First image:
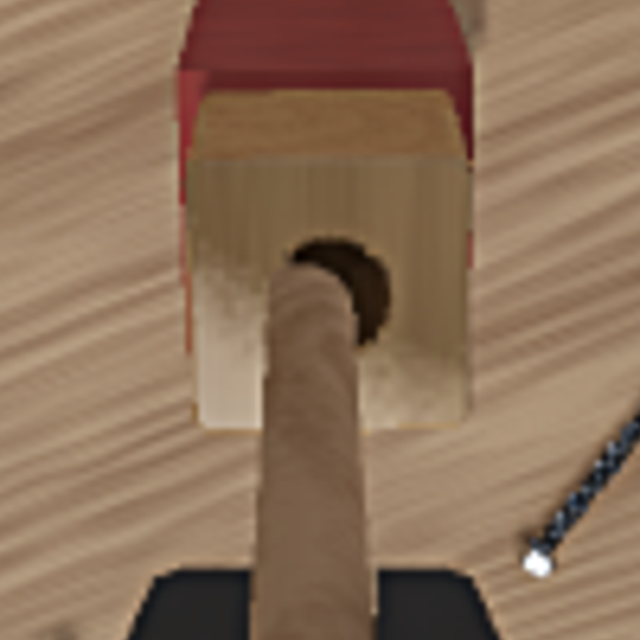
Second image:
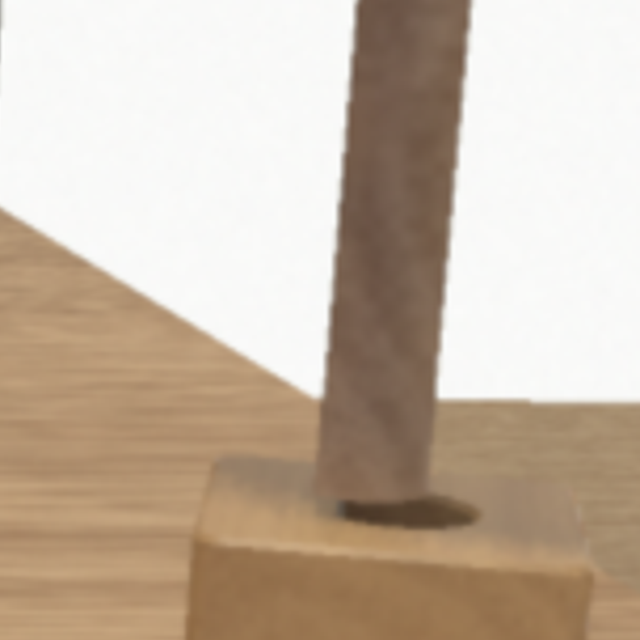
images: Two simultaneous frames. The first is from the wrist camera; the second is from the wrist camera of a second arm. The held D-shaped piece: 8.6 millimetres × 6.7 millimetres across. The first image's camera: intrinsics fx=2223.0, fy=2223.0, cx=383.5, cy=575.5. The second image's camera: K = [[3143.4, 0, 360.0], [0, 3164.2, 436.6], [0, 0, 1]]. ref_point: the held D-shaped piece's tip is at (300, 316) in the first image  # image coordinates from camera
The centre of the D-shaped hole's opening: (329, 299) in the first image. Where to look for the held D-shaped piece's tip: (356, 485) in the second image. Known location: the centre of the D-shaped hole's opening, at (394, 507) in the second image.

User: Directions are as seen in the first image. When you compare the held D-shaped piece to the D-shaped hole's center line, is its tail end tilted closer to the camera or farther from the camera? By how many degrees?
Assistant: 0°

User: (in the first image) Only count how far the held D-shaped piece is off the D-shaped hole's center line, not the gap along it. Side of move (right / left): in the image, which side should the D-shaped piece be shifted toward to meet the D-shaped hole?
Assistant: Right

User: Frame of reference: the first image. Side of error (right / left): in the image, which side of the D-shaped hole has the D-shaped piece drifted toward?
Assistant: Left

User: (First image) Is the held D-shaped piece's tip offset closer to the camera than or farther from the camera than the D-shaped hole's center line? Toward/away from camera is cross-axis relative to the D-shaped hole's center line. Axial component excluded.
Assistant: farther

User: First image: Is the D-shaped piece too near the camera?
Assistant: No

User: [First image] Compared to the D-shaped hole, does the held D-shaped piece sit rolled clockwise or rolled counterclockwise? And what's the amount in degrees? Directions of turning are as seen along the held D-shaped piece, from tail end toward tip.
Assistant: 1° clockwise
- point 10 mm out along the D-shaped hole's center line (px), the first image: (331, 337)
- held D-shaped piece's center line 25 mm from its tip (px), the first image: (299, 422)
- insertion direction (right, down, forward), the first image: [-0.03, -0.40, 0.91]
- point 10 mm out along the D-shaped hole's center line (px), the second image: (409, 341)
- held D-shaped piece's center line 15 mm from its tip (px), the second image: (378, 232)
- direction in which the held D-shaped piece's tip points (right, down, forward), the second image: [-0.09, 0.98, 0.20]
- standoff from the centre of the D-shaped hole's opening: 1 mm
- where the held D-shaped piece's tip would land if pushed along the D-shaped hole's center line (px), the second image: (354, 507)
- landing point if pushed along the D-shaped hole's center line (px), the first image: (300, 311)
